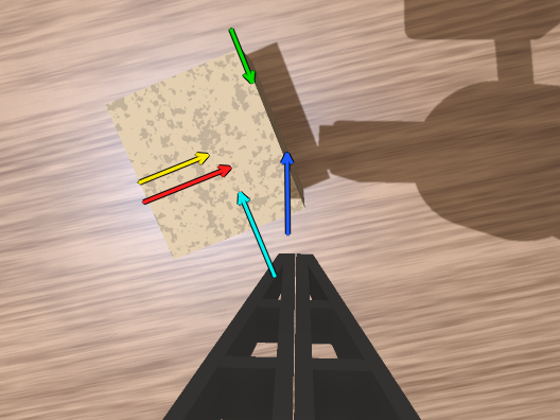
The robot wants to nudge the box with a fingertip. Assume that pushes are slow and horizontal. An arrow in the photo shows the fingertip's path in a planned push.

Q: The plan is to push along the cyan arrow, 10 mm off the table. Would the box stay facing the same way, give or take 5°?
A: Yes.
